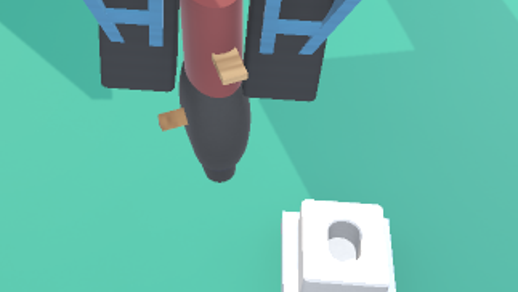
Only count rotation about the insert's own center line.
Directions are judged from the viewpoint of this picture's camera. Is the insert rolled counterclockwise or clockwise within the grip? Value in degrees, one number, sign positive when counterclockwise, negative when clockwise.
21

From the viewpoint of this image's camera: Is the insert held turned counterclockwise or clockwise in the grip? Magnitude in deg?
21° counterclockwise

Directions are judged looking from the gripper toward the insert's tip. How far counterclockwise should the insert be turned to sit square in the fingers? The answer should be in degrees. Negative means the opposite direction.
-21

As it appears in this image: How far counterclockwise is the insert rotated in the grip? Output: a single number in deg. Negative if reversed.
21
